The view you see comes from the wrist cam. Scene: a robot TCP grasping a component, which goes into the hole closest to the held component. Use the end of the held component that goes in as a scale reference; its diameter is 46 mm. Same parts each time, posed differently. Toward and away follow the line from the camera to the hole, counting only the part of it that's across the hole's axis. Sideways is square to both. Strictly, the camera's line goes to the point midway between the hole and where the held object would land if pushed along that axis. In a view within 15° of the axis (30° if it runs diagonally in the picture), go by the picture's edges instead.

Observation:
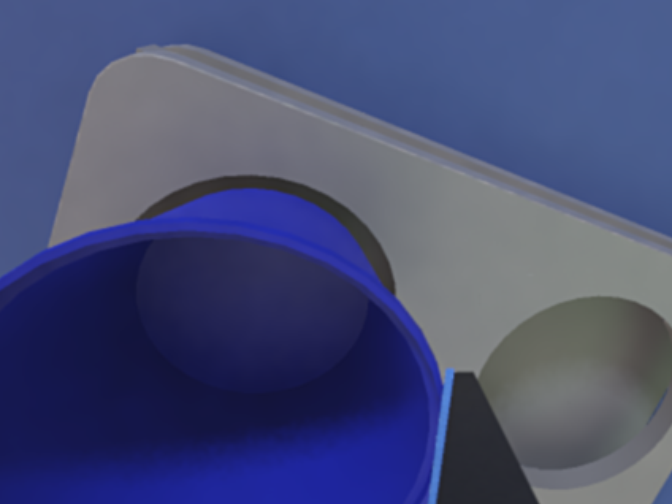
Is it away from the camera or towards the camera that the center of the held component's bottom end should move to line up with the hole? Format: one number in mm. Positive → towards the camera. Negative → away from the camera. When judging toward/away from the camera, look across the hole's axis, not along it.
-4.9
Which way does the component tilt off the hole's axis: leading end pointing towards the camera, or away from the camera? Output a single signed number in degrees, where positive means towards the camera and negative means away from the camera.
0
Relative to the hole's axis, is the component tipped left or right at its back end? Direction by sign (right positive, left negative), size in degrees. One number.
0

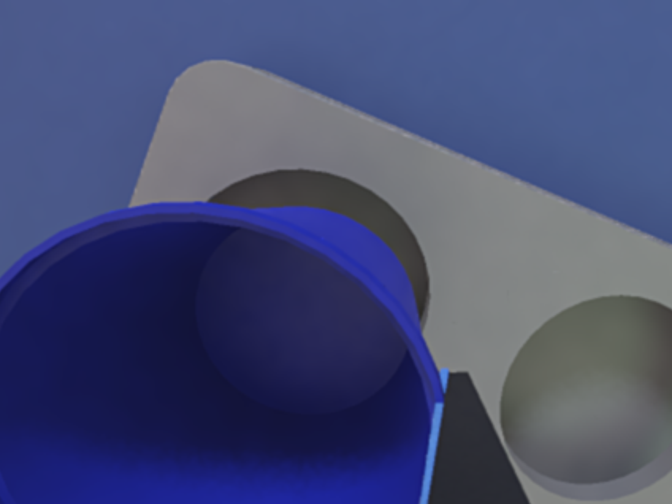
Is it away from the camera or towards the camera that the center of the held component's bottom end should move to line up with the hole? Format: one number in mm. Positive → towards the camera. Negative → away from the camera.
-1.3
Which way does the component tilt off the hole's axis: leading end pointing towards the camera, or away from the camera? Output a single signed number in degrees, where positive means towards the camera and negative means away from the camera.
4
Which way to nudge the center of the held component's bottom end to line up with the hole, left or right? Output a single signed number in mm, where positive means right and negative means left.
-2.1
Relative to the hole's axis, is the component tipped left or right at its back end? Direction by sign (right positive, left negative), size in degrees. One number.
-8

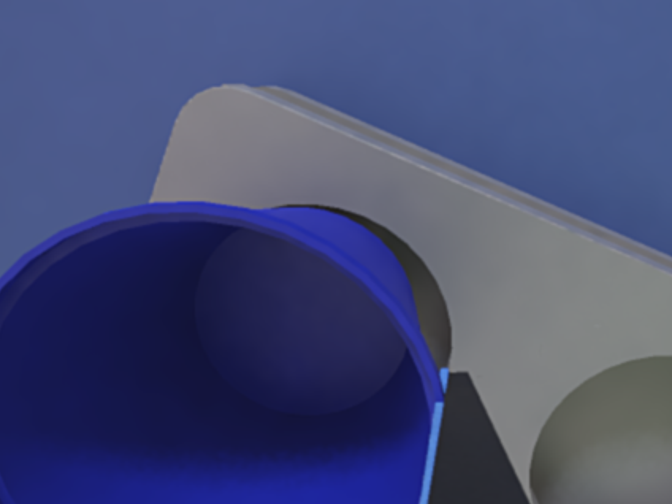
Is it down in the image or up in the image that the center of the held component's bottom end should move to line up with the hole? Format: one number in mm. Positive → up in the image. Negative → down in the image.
-5.8
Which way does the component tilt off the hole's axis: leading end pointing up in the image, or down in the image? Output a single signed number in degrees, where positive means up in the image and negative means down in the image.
0
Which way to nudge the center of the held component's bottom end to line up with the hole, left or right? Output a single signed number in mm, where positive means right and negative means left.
1.1
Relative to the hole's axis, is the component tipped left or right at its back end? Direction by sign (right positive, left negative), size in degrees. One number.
0

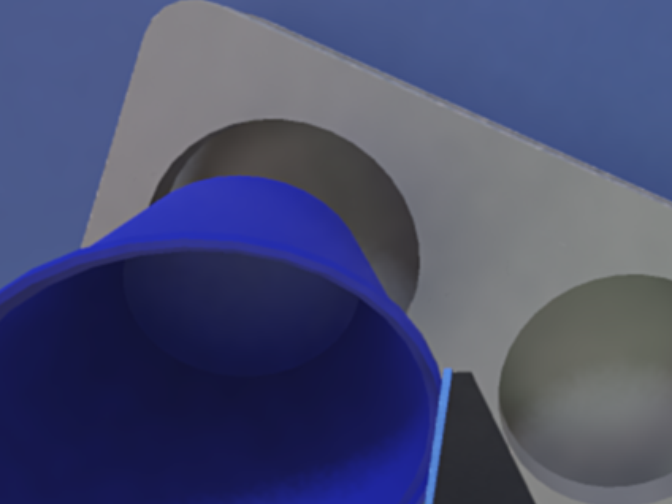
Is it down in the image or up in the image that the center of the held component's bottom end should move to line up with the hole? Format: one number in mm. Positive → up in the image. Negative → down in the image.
3.0
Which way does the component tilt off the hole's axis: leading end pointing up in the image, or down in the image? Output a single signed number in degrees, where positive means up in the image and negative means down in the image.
12
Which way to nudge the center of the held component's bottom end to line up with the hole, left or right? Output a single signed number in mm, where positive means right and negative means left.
4.3
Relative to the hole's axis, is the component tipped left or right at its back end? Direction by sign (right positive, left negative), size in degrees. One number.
13

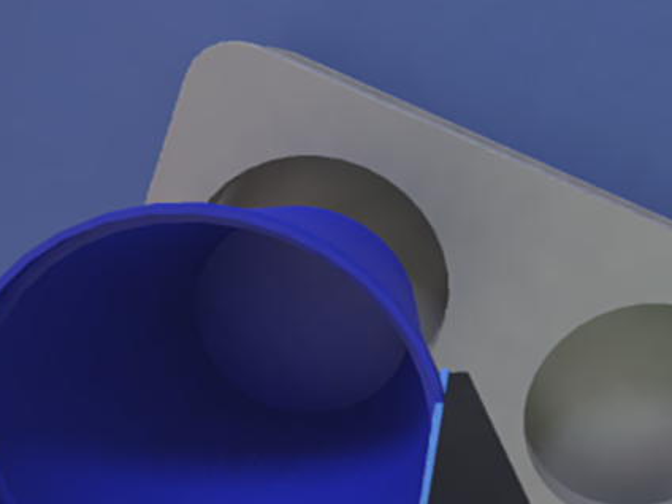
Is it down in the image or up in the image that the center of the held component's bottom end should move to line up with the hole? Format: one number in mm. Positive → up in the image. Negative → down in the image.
2.7
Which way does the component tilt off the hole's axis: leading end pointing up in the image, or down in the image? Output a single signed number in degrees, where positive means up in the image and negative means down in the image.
0
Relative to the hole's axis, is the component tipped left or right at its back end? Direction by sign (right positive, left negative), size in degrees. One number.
0

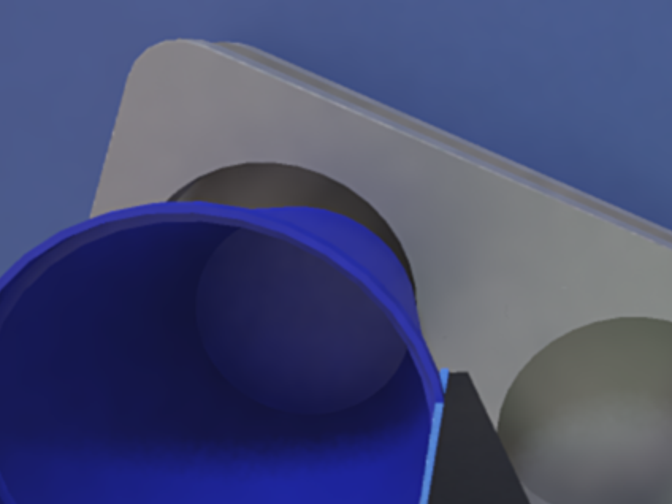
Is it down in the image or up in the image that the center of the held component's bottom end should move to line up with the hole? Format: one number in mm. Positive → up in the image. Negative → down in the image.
2.4
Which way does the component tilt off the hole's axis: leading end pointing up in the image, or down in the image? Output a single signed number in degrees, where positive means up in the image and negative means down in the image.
-3
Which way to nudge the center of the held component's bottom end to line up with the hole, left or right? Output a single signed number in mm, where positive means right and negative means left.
-6.4
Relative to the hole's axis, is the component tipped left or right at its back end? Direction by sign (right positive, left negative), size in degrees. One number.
0

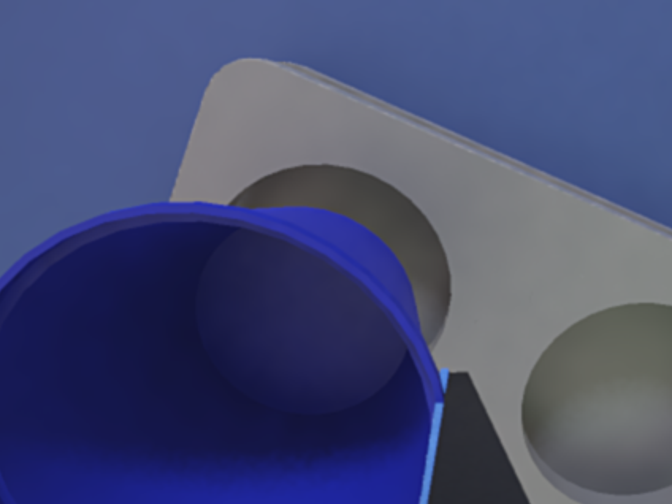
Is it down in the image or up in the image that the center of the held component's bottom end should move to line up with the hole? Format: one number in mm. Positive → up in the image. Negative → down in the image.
0.0
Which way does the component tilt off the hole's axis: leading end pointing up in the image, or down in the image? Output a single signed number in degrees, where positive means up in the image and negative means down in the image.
0
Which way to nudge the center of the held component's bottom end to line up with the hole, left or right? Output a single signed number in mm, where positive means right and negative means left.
0.0
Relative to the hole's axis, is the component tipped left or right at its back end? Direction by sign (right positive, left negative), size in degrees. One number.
0

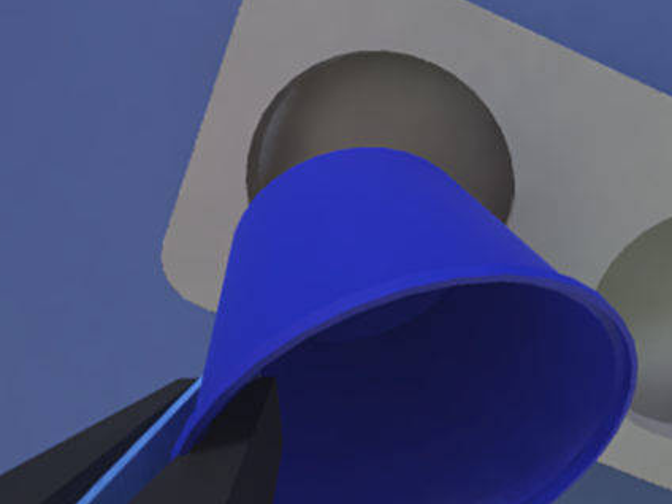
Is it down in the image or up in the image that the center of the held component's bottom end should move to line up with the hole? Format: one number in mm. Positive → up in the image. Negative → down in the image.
9.5
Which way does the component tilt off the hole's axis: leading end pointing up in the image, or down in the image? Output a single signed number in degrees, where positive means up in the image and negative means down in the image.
23
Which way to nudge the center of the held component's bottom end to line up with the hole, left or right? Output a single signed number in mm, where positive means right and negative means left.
1.7
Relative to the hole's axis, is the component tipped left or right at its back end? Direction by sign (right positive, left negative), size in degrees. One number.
21
